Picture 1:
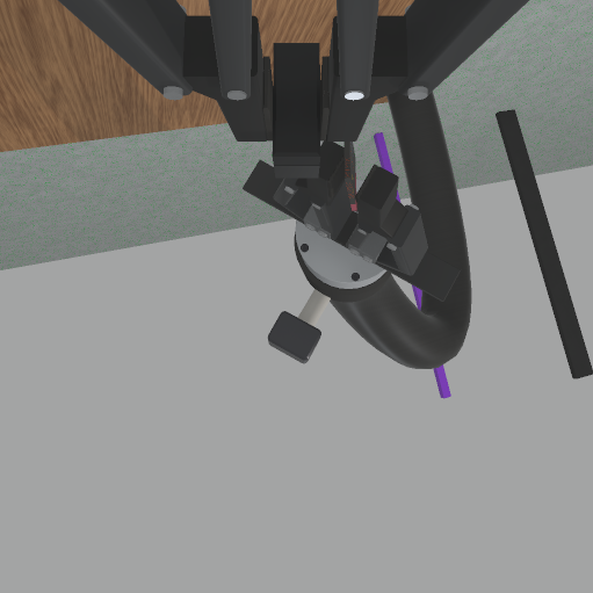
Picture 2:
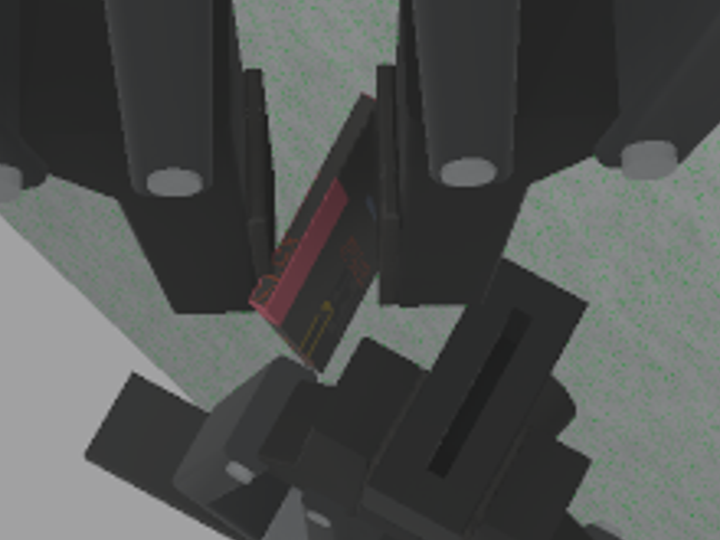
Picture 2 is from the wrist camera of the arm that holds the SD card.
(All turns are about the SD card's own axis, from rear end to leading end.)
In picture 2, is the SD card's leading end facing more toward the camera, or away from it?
away
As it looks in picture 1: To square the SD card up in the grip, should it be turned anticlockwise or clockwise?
clockwise
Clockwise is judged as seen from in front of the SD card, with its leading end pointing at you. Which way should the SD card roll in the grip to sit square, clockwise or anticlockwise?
clockwise
